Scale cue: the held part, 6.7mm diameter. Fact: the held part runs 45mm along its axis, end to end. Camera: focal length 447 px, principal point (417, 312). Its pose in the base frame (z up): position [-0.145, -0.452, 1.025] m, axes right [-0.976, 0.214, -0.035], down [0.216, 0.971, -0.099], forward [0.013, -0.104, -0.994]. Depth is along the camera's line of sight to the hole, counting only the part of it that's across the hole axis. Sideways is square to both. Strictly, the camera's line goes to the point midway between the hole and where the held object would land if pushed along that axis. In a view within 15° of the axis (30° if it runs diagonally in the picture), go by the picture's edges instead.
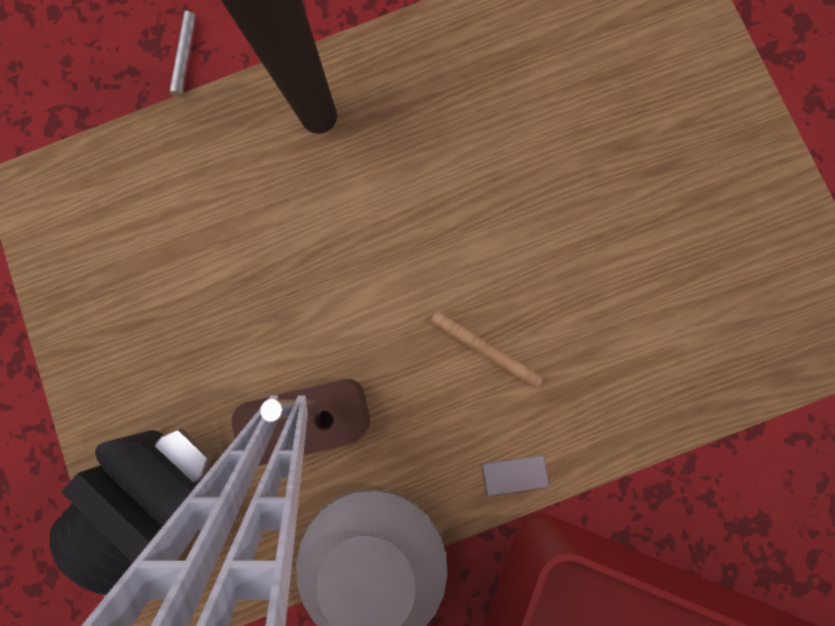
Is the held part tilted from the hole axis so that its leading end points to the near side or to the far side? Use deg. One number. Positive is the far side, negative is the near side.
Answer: -1
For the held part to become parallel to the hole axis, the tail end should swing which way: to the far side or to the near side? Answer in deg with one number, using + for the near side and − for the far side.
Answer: +1
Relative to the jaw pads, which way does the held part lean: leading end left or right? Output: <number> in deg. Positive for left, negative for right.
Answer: -6
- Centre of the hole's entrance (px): (323, 420)
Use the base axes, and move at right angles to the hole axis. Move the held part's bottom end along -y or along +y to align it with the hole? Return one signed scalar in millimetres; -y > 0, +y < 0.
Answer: -7.3
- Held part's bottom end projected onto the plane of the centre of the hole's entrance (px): (323, 404)
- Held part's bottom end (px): (315, 407)
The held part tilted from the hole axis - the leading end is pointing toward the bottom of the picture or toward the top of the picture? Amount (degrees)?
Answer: 6° down
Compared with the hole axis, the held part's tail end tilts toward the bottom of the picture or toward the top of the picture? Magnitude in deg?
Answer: 6° up
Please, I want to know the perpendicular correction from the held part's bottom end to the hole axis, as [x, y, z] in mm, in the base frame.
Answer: [1.2, 7.3, 0.0]
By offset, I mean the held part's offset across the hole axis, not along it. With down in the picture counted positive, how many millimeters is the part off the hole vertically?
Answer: -6.8 mm
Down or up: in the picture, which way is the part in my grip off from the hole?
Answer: up
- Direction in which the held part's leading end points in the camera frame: [0.10, 0.19, 0.98]
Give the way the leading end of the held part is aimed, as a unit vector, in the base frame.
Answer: [-0.05, 0.10, -0.99]
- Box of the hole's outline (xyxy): [314, 411, 332, 429]
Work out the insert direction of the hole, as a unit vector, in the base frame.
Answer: [0.00, 0.00, -1.00]
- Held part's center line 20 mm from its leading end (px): (298, 408)
